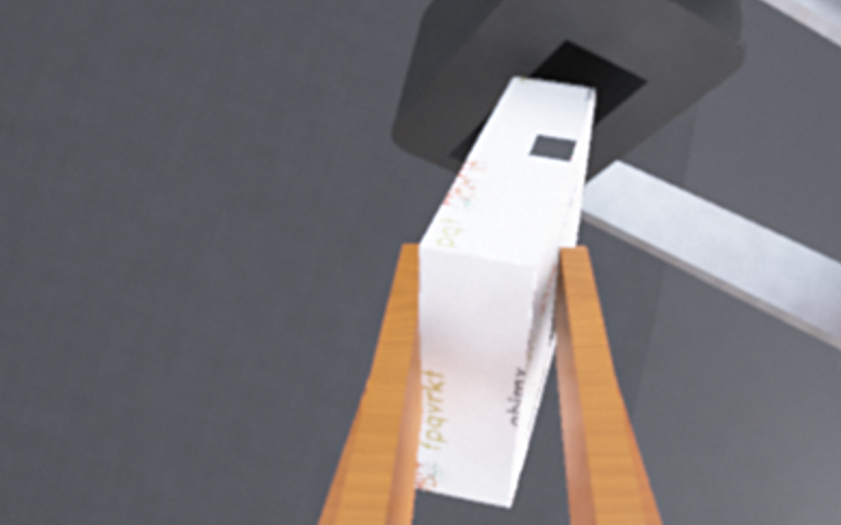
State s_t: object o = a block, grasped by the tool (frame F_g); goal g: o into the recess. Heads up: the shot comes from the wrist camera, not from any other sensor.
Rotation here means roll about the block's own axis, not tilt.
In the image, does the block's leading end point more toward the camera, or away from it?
Away

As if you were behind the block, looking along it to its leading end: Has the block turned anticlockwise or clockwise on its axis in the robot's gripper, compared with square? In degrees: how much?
3° clockwise
